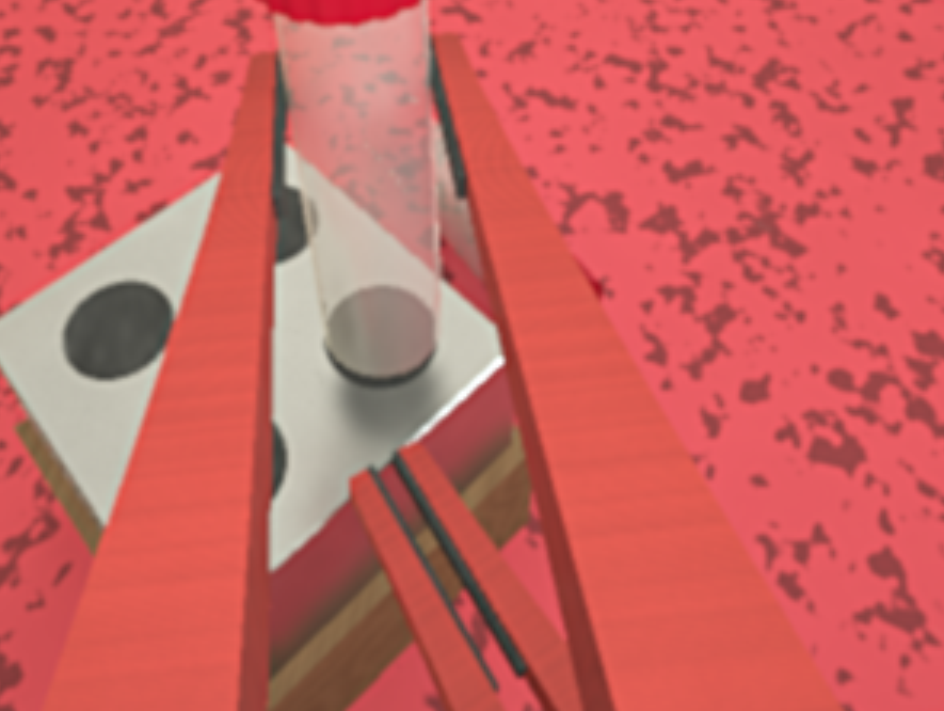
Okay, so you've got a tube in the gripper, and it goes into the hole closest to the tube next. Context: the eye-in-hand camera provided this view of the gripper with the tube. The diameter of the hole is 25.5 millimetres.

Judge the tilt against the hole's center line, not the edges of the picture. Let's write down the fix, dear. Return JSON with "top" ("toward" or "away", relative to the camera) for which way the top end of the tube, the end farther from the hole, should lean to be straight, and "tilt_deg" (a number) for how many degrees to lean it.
{"top": "toward", "tilt_deg": 6}
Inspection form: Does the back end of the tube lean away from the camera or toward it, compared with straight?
The back end leans 6° away from the camera.
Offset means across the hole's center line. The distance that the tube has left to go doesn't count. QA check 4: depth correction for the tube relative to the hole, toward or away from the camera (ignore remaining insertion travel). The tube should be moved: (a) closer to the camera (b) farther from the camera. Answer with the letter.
b
